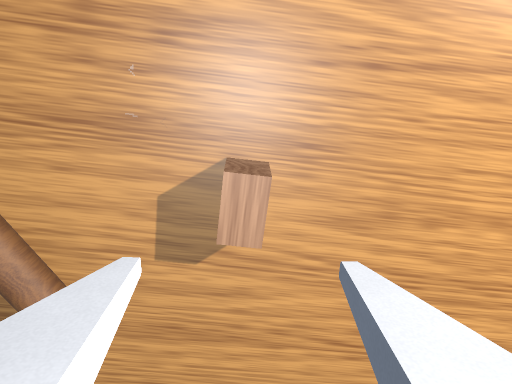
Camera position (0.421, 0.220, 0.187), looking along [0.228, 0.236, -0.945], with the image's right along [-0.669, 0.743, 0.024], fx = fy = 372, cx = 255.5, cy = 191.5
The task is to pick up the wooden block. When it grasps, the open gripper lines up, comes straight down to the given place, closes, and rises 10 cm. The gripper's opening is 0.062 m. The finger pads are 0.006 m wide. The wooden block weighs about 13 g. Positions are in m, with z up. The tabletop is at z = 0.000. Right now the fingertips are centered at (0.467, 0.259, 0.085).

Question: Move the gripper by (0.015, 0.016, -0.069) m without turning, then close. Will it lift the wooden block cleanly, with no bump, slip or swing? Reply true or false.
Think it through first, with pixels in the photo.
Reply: Open fingertips: (185, 234) and (307, 236)
Their height above the table: 0.016 m
Way in: clear.
The fingers overlap it by 0.011 m from their tips.
Width at the pads: 0.021 m
Once gripped, the pads press on it head-on.
Weight: about 13 g
Center of mass: (243, 201), 0.017 m horizontally from the middle of where it's gripped
The pads can hold that.
Answer: true

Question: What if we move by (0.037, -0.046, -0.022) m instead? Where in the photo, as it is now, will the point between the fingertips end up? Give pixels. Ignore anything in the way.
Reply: (79, 228)

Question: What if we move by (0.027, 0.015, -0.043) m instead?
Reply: (228, 277)

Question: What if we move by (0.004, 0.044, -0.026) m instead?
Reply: (317, 301)

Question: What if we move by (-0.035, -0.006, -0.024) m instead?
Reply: (295, 152)

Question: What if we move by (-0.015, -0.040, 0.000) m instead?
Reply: (168, 148)

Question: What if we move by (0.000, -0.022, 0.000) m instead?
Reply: (185, 223)

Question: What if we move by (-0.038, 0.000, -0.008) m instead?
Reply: (321, 172)

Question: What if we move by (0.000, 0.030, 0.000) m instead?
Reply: (308, 318)
